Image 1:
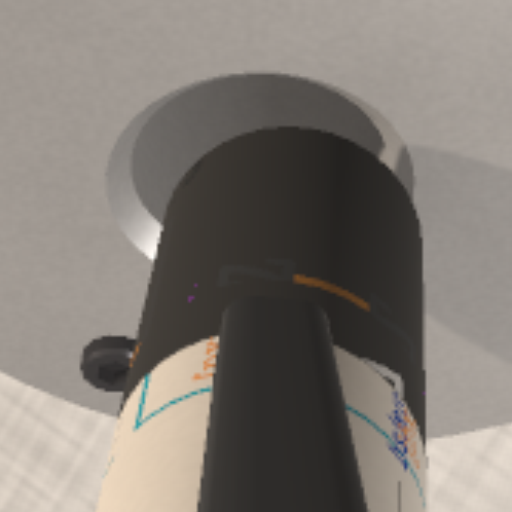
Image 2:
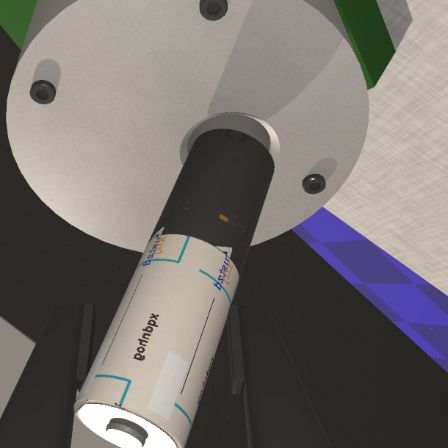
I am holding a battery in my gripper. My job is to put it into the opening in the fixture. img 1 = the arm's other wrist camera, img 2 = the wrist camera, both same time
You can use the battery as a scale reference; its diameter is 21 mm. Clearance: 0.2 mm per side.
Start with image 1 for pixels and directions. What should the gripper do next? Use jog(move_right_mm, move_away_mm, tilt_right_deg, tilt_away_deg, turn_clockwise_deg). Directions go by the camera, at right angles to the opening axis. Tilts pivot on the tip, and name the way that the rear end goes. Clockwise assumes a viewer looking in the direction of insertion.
jog(-2.6, -0.5, 3, 20, 0)
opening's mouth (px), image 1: (259, 186)
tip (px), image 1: (291, 243)
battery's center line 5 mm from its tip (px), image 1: (288, 272)
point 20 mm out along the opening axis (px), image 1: (259, 375)
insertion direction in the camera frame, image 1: [0.02, -0.66, 0.75]
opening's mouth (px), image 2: (229, 152)
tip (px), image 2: (232, 159)
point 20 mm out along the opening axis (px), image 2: (235, 207)
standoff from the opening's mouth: 6 mm
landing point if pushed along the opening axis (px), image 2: (230, 144)
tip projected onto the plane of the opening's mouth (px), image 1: (290, 190)
